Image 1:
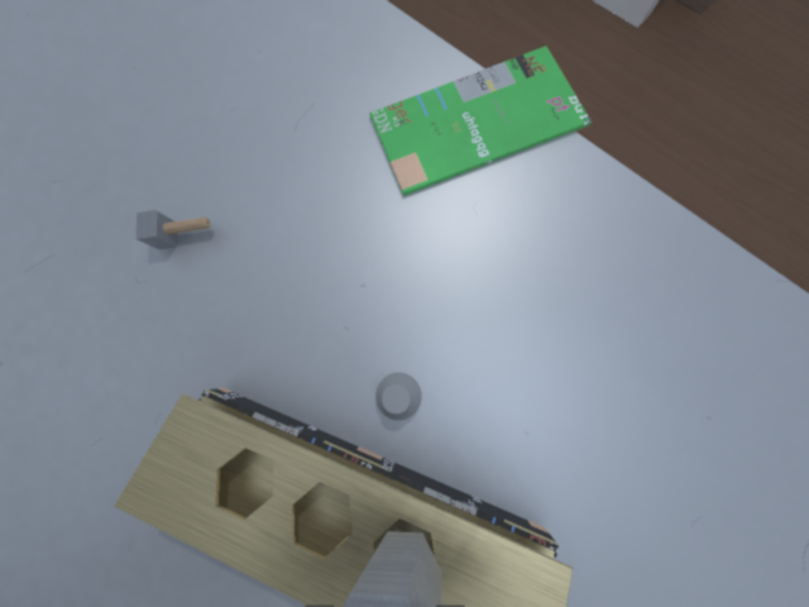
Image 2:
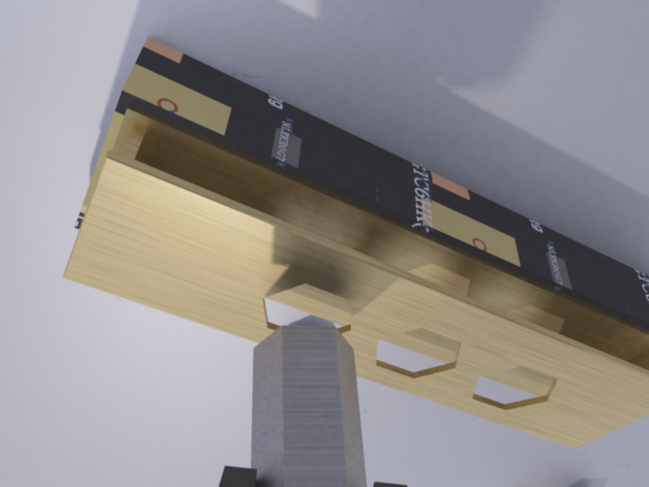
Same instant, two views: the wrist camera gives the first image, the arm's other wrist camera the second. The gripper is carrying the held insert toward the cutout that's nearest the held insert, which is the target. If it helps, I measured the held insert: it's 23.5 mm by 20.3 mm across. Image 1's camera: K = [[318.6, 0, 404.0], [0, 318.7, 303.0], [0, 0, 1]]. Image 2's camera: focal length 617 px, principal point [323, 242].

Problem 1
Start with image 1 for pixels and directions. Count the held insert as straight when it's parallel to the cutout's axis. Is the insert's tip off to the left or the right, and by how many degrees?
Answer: The right, 7°
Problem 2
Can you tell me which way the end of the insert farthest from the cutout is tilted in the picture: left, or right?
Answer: Left
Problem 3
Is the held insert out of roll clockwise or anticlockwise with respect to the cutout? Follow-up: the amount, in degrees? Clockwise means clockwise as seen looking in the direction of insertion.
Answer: Anticlockwise, 21°
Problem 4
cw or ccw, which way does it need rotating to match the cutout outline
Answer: cw
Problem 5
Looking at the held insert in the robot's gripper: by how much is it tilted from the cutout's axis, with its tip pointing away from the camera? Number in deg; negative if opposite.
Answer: 3
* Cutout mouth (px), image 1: [404, 558]
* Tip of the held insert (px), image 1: [404, 570]
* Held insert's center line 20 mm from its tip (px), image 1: [396, 599]
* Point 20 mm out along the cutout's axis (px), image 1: [404, 586]
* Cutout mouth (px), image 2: [307, 314]
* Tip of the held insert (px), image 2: [304, 348]
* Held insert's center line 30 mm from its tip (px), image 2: [309, 480]
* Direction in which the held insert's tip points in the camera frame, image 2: [-0.05, -0.78, 0.63]
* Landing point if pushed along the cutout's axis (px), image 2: [307, 314]
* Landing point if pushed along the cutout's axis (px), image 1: [404, 558]
